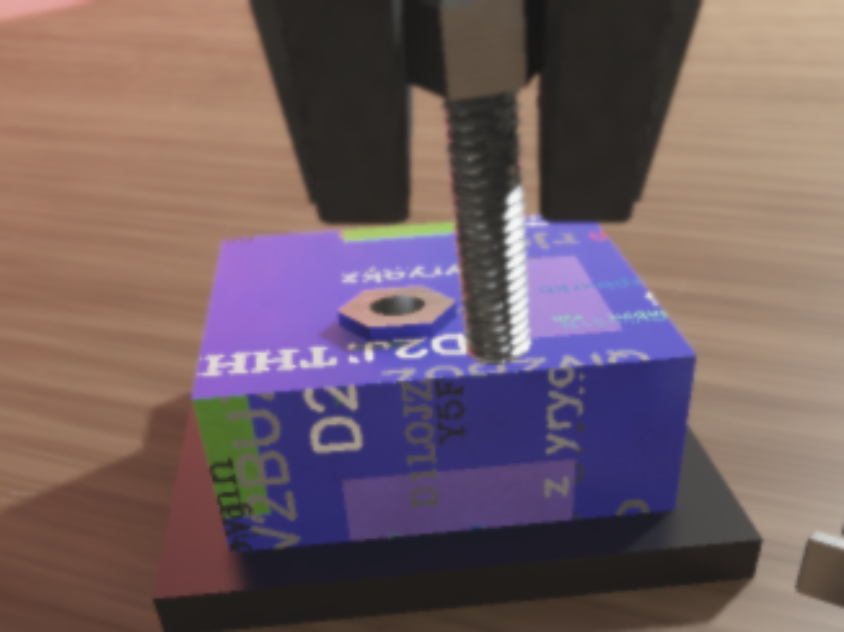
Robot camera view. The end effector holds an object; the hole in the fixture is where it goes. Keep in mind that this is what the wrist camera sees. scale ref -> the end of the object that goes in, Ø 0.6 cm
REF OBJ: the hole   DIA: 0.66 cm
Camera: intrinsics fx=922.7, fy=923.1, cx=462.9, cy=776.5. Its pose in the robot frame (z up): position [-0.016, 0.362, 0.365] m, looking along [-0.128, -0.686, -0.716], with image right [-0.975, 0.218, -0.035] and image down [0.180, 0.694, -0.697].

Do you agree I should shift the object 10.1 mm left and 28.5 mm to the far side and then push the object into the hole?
Not yet. Swing the object's back end 4 deg right and 9 deg to the far side, pivoting on its leading end. Then make that move, and push it straight in.
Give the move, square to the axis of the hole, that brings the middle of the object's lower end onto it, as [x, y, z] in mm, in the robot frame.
[4.7, -29.9, 0.0]
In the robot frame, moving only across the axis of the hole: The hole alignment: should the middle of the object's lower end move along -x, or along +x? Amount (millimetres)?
4.7 mm +x
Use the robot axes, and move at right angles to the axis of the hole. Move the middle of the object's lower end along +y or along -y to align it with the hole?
-y
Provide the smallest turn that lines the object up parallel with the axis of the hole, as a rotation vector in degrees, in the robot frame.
[8, -6, 0]
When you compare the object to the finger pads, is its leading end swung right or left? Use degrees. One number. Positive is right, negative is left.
+5
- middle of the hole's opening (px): (397, 305)
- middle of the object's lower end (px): (497, 347)
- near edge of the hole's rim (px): (396, 315)
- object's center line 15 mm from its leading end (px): (484, 164)
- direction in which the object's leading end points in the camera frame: [0.10, 0.57, 0.82]
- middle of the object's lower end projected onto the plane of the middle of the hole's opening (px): (498, 407)
